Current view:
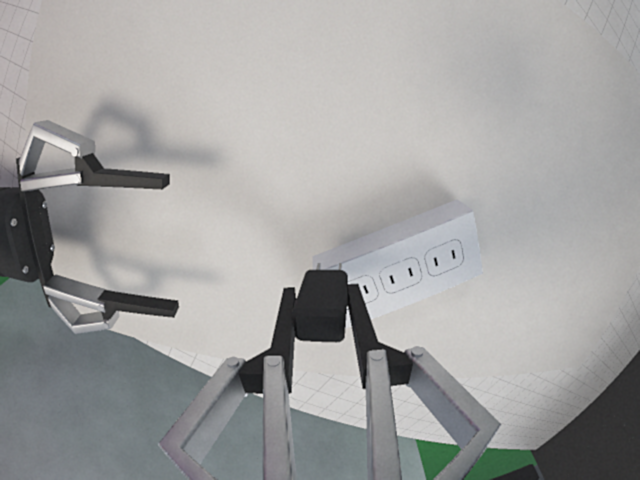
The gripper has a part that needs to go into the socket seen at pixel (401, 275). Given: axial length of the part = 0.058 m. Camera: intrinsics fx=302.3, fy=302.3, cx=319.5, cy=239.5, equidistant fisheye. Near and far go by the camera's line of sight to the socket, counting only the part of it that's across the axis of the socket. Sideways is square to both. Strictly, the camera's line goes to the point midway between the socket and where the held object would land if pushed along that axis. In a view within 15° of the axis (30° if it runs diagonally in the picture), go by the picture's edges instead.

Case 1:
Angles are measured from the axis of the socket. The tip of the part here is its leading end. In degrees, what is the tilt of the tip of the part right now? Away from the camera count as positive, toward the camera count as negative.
+4.1°
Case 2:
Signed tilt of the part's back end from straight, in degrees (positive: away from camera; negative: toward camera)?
-4.1°
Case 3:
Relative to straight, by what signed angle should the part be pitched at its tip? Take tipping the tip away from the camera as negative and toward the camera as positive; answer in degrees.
+4.1°
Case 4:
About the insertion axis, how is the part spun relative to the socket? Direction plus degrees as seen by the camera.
CW 19.8°
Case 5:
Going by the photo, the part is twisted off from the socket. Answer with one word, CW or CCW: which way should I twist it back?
CCW
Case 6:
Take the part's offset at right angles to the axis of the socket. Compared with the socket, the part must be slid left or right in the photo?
Right
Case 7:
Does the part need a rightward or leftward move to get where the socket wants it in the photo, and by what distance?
Rightward, 40 mm
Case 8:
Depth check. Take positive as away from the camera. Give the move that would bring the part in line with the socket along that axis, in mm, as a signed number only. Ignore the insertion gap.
+23
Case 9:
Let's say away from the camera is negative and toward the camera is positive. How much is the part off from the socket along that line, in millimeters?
+23 mm
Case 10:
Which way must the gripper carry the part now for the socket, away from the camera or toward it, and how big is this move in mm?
Away from the camera, 23 mm.
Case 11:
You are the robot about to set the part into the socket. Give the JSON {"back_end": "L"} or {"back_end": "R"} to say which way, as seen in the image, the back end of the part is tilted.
{"back_end": "L"}
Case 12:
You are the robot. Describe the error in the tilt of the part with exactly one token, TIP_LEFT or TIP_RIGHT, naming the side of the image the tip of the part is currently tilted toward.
TIP_RIGHT
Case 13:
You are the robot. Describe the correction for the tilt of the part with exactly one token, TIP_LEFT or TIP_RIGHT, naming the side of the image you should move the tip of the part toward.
TIP_LEFT
